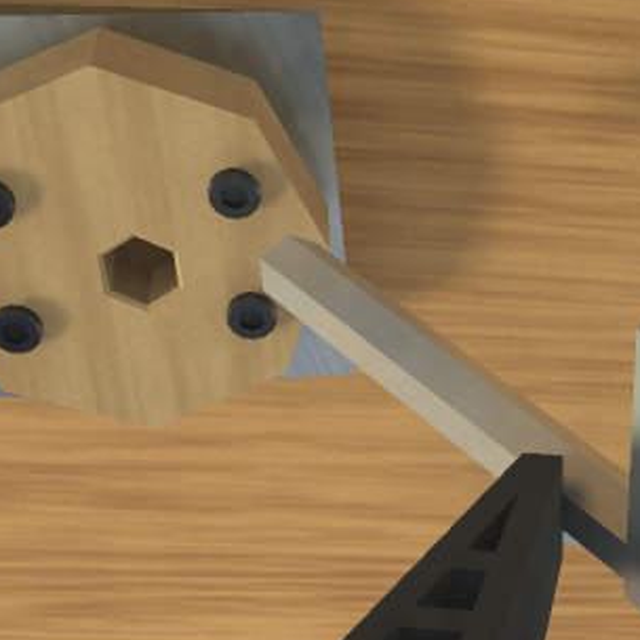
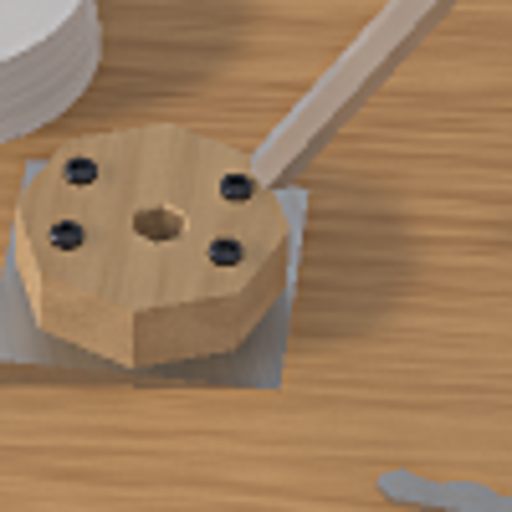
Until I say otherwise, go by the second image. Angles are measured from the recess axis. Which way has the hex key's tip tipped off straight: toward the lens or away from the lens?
Away from the lens, by 5.3°.
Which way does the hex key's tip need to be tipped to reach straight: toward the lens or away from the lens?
Toward the lens, by 5.3°.
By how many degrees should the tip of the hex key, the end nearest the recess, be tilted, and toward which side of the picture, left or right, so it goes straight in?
28.5° to the right
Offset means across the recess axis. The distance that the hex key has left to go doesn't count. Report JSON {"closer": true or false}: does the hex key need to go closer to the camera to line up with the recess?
{"closer": true}
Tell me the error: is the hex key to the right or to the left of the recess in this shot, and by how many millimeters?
To the right, 17 millimeters
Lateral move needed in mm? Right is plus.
-17 mm
